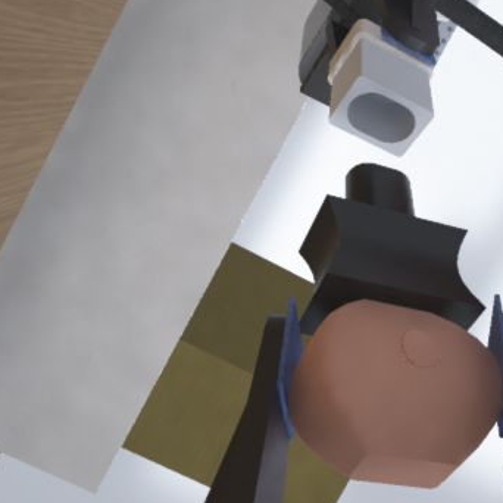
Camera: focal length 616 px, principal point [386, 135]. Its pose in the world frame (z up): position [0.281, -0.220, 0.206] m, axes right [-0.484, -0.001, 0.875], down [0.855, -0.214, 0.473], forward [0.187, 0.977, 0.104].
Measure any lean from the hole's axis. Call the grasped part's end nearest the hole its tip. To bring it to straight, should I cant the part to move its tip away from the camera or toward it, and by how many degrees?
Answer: Tip away from the camera, 2°

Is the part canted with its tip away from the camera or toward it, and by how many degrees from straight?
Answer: Tip toward the camera, 2°
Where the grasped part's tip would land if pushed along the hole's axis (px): [377, 137]

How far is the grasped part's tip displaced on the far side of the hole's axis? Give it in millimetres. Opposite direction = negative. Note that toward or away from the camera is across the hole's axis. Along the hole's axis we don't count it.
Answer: +7

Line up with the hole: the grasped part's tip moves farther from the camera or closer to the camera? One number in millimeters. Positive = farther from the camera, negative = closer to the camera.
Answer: -7

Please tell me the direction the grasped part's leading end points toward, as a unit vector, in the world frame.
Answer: [-0.35, 0.90, -0.27]

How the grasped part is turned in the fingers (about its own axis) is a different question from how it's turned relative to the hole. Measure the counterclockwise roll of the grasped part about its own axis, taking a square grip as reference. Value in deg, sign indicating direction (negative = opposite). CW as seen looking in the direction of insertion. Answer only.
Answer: -24
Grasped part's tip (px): [377, 180]

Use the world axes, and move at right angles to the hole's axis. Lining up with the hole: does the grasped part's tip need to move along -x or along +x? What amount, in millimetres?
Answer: 6 mm -x

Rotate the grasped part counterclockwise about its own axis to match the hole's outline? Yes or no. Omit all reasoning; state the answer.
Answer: No

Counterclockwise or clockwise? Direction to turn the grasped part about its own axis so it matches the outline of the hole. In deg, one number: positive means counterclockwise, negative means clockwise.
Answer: -9
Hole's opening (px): [381, 118]
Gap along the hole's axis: 19 mm

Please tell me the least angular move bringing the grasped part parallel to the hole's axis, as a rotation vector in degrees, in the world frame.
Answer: [3, 1, 0]

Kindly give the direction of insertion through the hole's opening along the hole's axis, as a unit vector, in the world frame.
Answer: [-0.35, 0.91, -0.21]

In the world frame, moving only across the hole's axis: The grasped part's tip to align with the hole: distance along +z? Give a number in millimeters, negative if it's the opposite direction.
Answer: -2
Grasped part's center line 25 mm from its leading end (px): [384, 253]

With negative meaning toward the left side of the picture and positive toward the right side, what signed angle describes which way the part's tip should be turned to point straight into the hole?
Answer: +3°
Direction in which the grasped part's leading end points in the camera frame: [-0.07, -0.62, 0.78]
